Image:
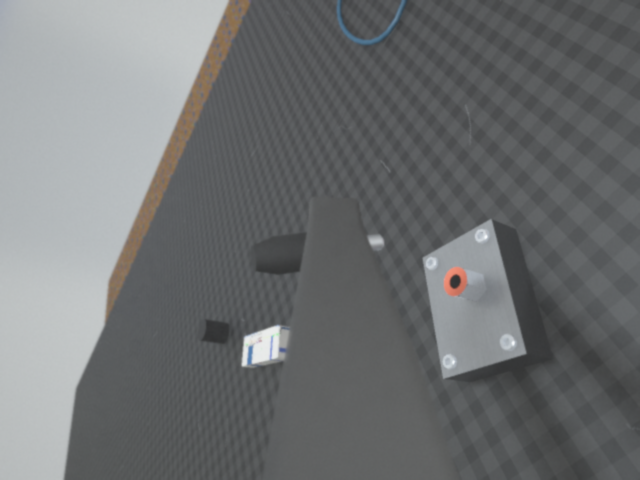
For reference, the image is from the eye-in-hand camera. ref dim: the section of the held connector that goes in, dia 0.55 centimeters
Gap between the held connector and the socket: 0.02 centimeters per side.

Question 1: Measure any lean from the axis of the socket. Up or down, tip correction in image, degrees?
Down 22°
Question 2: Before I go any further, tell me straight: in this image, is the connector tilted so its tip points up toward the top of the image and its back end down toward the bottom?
Yes
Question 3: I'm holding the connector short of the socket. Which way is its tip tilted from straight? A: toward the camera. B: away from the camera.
A
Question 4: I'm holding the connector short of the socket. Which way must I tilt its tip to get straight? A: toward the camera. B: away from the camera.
B
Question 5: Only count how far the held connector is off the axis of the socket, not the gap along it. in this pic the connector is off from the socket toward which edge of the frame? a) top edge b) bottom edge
a
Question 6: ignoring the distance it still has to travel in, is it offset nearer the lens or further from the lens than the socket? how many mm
nearer the lens, 4.3 mm
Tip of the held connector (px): (381, 241)
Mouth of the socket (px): (455, 281)
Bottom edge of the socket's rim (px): (453, 288)
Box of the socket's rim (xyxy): [449, 274, 461, 288]
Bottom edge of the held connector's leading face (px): (381, 247)
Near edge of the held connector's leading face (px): (383, 242)
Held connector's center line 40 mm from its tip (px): (266, 256)
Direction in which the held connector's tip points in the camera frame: [0.95, -0.12, 0.30]
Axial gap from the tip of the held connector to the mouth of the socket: 43.7 mm
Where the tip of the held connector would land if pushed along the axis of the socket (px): (467, 268)
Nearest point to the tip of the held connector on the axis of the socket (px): (369, 256)
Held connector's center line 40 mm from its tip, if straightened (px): (278, 209)
